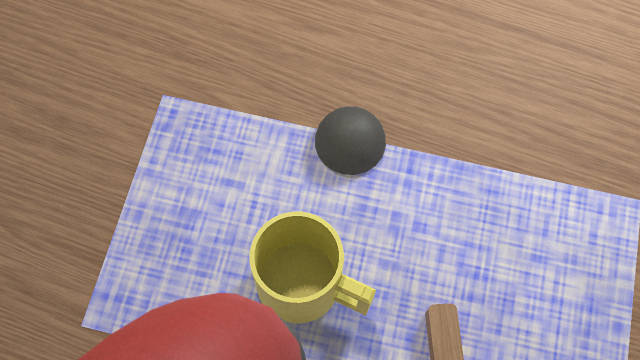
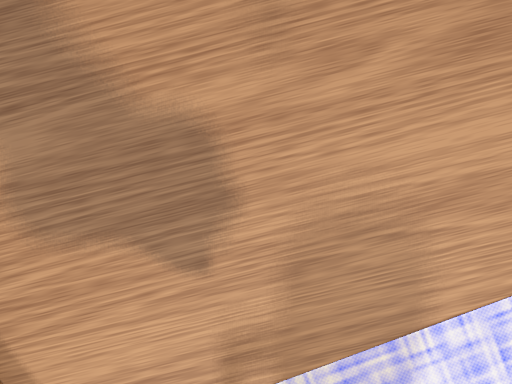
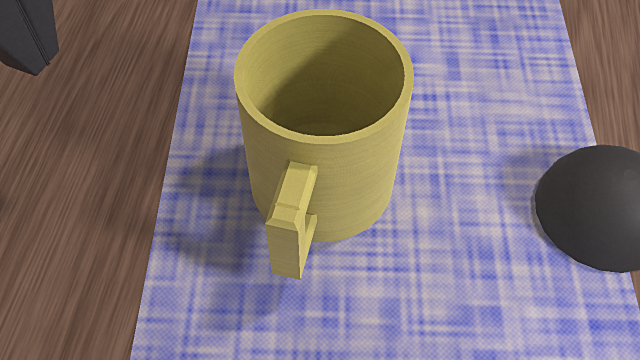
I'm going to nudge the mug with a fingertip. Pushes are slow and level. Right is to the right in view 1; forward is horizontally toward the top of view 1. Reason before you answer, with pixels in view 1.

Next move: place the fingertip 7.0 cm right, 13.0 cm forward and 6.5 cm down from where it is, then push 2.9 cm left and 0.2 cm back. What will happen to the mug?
Center of mass: (304, 274)
Path: (355, 248) to (320, 251)
Looking along the push, its line passes 2.3 cm right of the center of mass.
Pushing on the right turns it counterclockwise.
Answer: It slides, and turns counterclockwise by about 30° (seen from above).
